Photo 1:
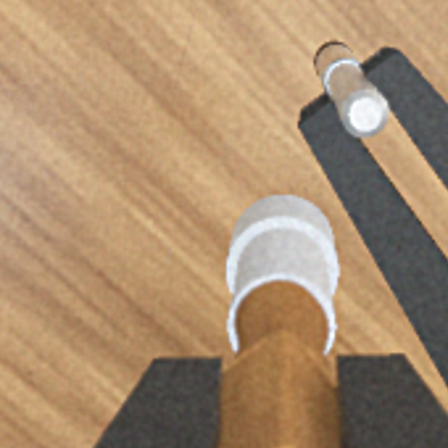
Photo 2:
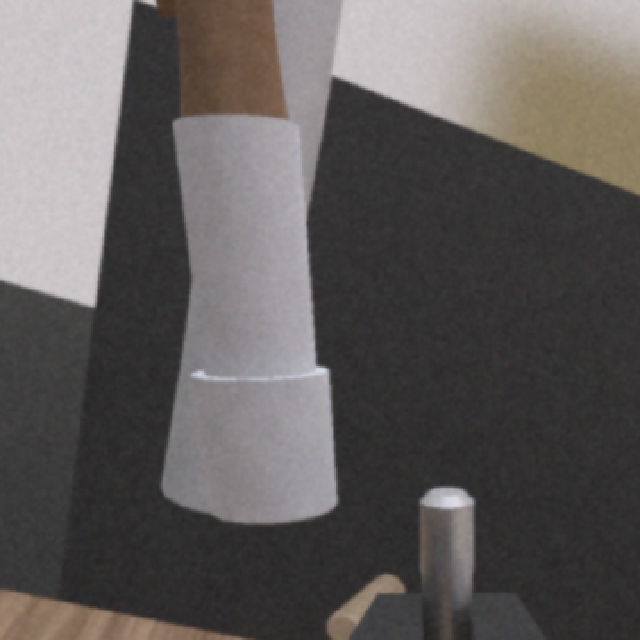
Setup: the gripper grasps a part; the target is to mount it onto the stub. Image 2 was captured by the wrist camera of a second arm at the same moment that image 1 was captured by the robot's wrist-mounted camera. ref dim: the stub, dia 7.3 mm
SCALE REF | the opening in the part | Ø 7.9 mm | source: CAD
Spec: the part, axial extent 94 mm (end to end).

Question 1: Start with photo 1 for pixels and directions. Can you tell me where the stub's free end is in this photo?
(365, 114)

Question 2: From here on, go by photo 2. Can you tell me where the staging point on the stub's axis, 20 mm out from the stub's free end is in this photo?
(446, 339)

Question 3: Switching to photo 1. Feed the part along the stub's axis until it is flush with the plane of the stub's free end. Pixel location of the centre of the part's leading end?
(282, 244)

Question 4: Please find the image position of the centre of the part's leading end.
(282, 244)

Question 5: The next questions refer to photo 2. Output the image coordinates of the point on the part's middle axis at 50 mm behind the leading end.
(228, 37)

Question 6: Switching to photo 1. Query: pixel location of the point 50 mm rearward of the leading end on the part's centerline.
(281, 347)

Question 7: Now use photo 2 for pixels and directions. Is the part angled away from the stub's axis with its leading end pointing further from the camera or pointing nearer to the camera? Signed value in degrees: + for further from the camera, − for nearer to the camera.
0

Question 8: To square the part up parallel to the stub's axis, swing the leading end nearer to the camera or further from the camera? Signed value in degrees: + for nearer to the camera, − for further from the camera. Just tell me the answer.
0

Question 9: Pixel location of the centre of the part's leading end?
(274, 506)

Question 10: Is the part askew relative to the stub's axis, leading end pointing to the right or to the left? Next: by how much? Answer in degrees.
Right, 1°

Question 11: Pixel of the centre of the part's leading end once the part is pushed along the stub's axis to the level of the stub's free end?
(274, 508)

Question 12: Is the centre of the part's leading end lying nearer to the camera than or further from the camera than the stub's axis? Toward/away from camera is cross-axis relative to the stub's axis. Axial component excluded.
Nearer

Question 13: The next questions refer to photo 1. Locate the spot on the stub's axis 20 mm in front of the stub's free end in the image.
(376, 133)

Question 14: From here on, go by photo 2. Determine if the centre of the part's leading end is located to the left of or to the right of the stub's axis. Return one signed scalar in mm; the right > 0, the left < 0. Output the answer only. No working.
-23

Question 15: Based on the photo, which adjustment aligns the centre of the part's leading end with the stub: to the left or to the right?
Right

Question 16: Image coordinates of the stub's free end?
(446, 491)

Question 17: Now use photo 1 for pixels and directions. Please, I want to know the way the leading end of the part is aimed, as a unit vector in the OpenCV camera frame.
[0.00, -0.32, 0.95]

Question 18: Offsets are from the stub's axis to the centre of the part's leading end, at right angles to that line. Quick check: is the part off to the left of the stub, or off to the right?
It's off to the left.

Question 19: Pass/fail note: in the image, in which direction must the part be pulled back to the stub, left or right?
Right
